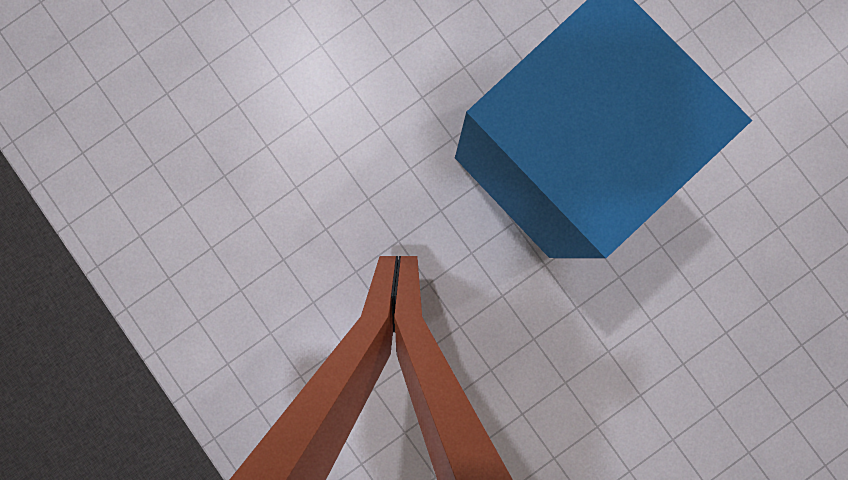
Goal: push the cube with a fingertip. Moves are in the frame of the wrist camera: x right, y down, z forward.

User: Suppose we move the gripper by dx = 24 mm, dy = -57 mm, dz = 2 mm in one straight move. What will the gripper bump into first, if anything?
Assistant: The cube
